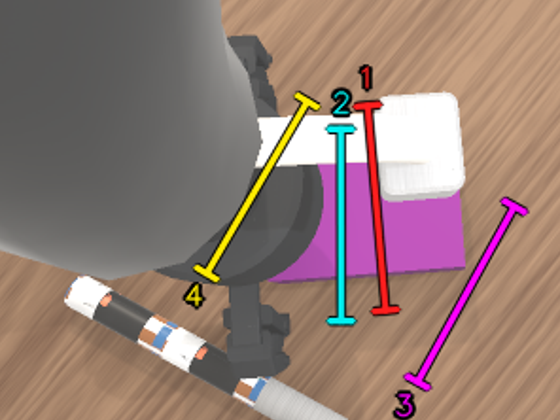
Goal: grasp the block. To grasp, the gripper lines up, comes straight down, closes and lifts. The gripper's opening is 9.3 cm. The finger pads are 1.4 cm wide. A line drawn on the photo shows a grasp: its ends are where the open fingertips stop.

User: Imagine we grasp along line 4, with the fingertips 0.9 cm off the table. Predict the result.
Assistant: It slips out as the fingers close.
